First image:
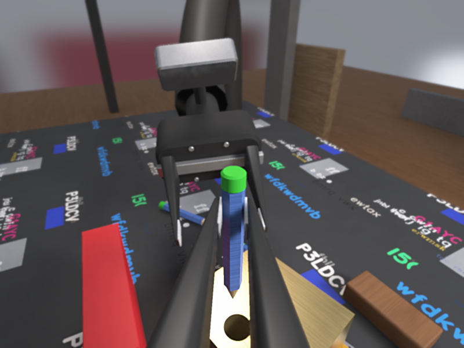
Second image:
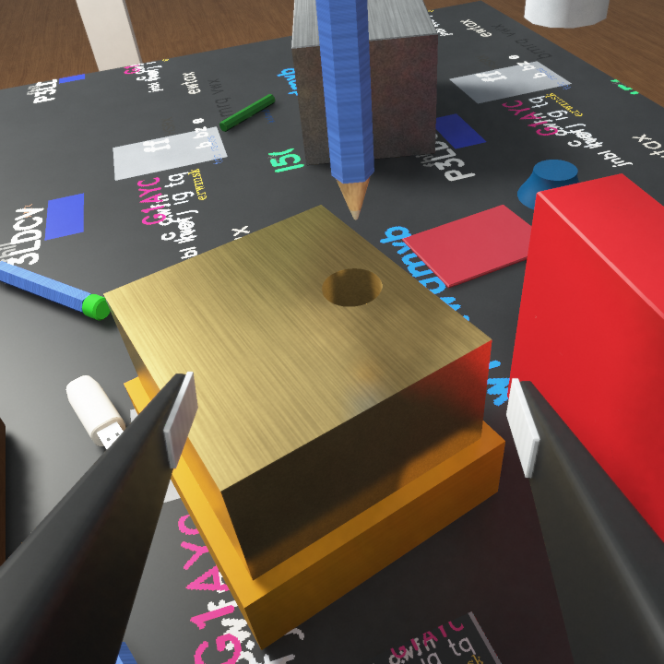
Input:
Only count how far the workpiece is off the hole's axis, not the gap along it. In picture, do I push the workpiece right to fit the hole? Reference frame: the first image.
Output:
Yes
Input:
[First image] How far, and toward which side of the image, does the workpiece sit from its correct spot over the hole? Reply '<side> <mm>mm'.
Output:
left 3mm
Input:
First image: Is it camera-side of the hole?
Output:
No.
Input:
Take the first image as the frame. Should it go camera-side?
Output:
Yes.
